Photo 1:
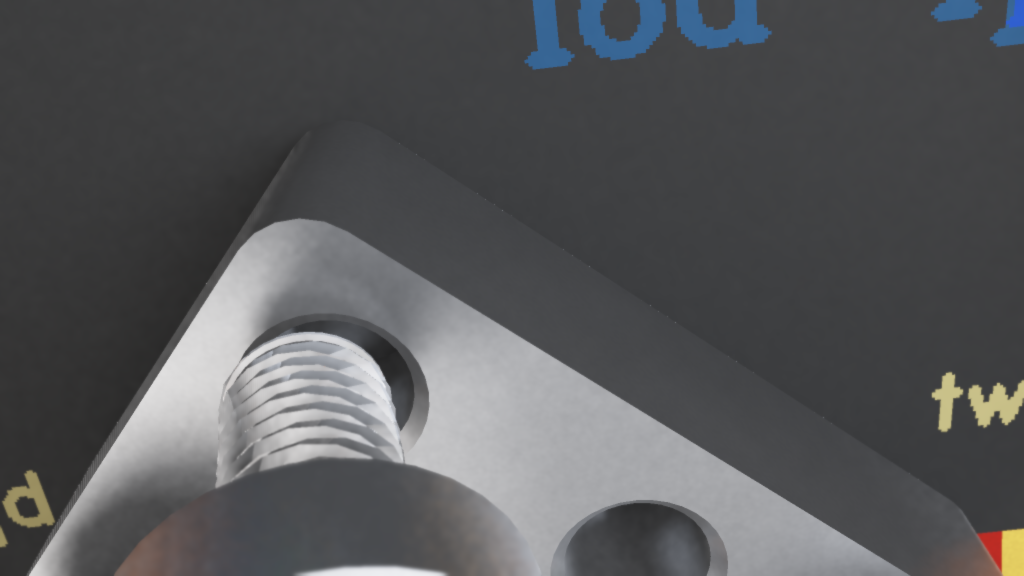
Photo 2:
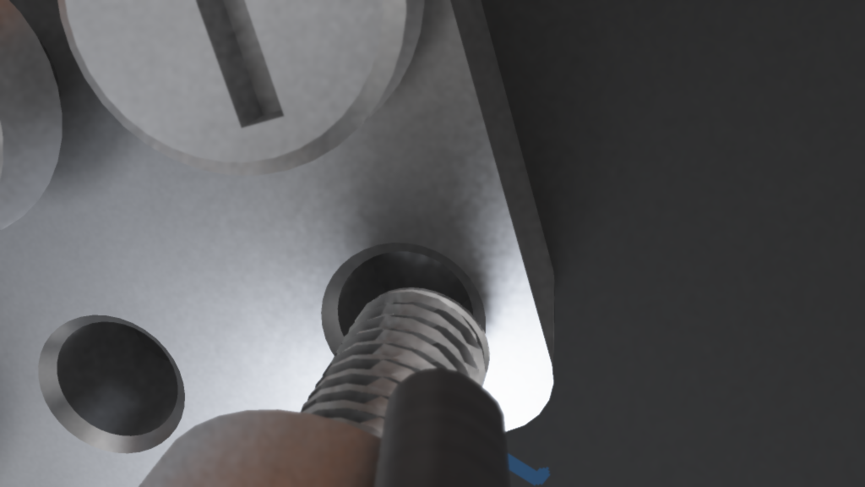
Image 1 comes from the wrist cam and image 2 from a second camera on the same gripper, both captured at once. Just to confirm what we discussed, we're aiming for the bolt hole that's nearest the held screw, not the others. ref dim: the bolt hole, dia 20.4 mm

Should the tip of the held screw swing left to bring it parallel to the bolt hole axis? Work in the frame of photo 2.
yes
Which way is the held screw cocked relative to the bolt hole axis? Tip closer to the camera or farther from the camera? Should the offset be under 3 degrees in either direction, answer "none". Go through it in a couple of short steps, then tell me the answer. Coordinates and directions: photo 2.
If it were straight, the held screw would be seen about 27° from end-on
It's seen about 38° from end-on
Its rear end leans 38 - 27 = 11° farther from the camera, so its tip points closer to the camera
Answer: closer
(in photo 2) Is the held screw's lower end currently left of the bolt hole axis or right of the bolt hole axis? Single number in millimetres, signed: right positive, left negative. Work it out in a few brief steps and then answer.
Tip at (423,345), bolt hole at (402,321)
Gap along the axis ≈ 5.9 mm
Pushed straight in, it lands at (429,327)
Its miss has a component of 26.9 px right
Scale that way ≈ 6.87 px/mm
Offset = 26.9 / 6.87 = 3.9 mm
Answer: +3.9
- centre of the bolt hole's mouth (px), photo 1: (331,399)
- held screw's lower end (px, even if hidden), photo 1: (306,401)
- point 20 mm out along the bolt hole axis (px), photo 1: (305,499)
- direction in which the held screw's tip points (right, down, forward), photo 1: [-0.22, -0.43, 0.87]
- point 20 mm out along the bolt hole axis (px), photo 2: (375,387)
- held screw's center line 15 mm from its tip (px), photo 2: (390,412)
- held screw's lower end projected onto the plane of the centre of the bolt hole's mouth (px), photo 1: (314,375)
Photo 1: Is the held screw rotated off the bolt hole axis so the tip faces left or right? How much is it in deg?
11 degrees left
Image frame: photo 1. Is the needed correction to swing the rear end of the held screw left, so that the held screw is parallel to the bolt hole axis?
yes
